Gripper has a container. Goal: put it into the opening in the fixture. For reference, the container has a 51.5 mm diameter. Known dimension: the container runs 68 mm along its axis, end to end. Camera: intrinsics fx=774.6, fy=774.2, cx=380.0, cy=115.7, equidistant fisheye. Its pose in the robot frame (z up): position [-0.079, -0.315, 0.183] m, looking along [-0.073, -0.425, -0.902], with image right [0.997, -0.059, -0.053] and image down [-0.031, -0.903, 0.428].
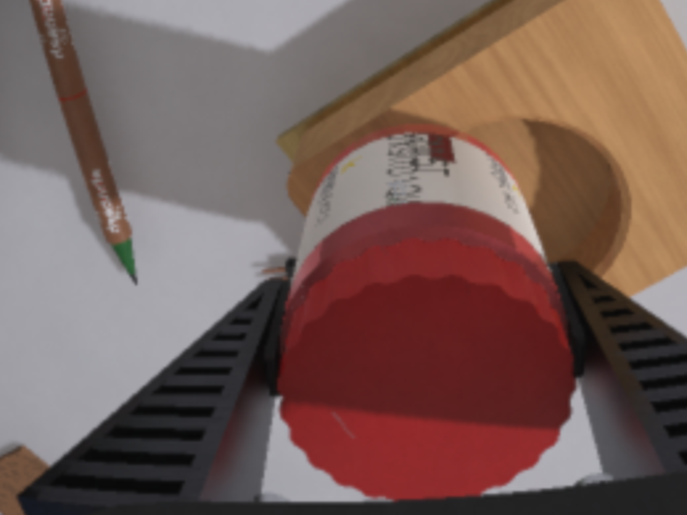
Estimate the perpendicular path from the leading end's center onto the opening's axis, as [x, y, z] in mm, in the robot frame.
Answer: [23.8, -4.2, 0.0]

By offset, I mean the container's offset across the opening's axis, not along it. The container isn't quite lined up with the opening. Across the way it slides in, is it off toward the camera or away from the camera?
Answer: toward

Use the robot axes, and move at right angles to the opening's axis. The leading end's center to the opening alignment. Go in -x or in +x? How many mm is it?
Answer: +x, 23.8 mm

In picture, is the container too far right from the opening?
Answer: No

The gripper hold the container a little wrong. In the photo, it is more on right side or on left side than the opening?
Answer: Left side

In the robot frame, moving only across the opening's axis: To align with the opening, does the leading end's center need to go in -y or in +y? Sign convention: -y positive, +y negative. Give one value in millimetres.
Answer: 4.2

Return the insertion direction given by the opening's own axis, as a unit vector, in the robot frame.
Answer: [0.00, 0.00, -1.00]

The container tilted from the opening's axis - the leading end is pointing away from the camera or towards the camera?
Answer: away

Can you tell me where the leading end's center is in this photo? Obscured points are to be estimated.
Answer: [416, 223]

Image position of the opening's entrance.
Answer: [513, 224]

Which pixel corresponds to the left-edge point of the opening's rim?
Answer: [402, 233]

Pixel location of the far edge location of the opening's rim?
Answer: [516, 310]

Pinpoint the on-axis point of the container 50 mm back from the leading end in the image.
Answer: [424, 341]

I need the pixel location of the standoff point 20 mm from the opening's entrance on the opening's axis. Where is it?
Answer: [522, 272]

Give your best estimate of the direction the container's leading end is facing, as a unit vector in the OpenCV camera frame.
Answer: [0.02, -0.31, 0.95]

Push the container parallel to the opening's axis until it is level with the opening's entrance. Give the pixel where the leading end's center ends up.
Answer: [417, 212]

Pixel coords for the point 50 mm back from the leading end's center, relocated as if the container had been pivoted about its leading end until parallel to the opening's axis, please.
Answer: [413, 368]
